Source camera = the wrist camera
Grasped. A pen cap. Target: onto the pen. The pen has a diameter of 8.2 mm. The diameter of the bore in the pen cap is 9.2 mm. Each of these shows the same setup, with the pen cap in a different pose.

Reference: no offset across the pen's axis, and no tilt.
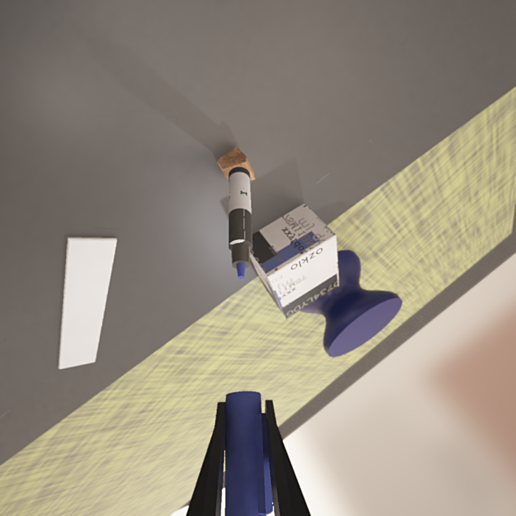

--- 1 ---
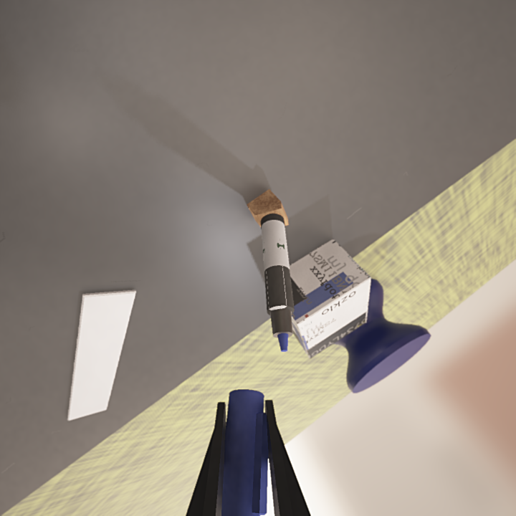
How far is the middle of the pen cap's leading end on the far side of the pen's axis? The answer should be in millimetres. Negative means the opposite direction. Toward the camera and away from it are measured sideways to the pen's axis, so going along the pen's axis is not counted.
0.0
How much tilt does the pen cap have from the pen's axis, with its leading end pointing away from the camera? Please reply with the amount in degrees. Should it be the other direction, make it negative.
+5

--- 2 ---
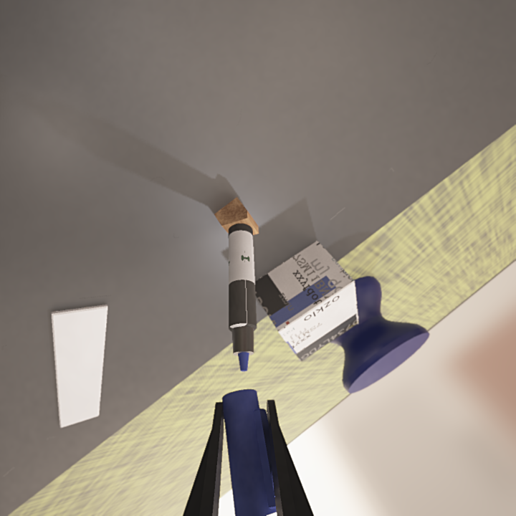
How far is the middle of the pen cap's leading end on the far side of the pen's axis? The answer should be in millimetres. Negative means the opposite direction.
-0.1
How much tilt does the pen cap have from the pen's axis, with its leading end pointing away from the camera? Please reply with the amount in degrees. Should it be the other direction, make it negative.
+5

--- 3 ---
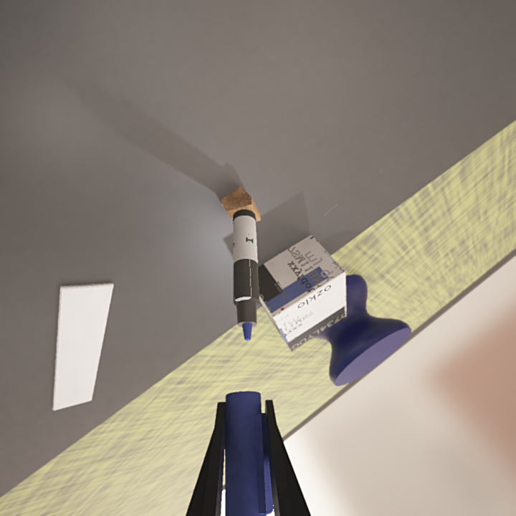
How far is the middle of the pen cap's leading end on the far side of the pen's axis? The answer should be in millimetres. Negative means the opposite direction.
-3.5
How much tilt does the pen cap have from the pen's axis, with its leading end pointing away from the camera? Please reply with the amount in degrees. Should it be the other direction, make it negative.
0

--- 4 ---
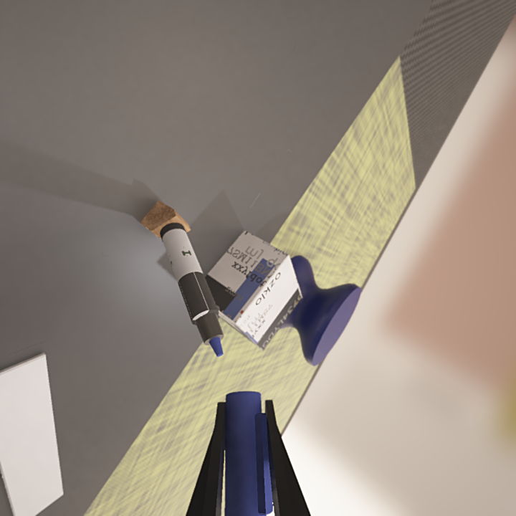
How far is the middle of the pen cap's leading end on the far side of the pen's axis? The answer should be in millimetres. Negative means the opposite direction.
+3.3
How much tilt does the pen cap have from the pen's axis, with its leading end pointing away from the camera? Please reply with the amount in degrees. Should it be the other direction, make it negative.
-1

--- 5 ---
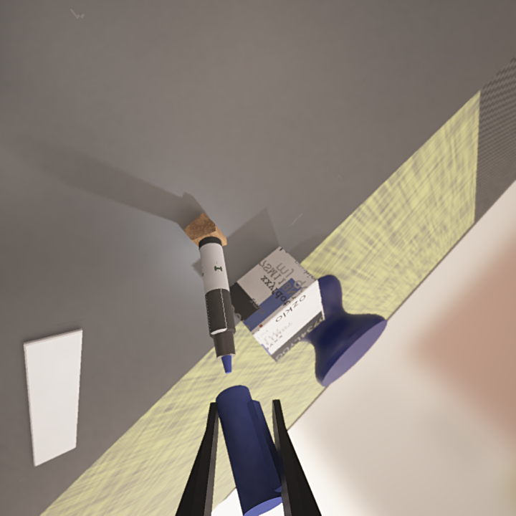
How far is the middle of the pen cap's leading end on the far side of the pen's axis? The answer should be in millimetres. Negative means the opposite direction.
-7.8
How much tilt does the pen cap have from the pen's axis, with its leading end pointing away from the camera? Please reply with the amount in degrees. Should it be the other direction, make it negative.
+18

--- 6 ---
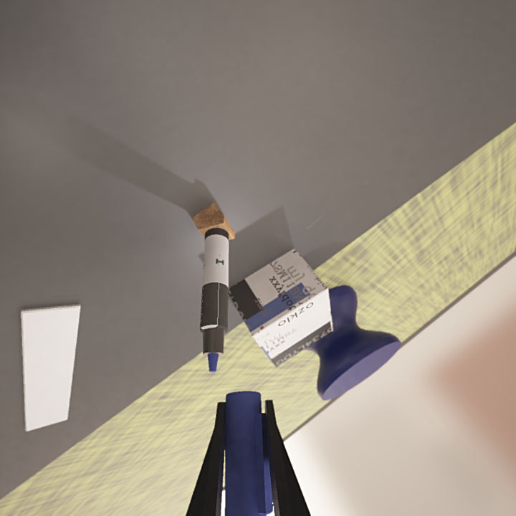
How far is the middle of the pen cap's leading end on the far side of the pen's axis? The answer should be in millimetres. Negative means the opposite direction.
-3.4
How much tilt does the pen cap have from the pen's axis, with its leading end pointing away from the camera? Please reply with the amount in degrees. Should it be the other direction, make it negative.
0

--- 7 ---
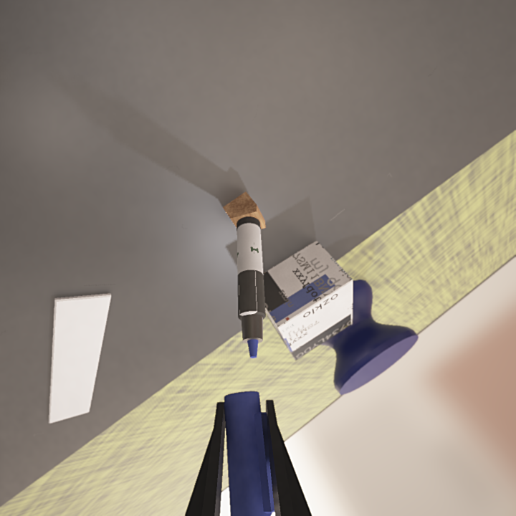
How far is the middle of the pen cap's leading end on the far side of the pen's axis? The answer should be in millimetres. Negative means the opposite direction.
+0.2
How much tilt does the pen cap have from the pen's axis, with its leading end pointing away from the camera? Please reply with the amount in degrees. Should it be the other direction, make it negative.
-2
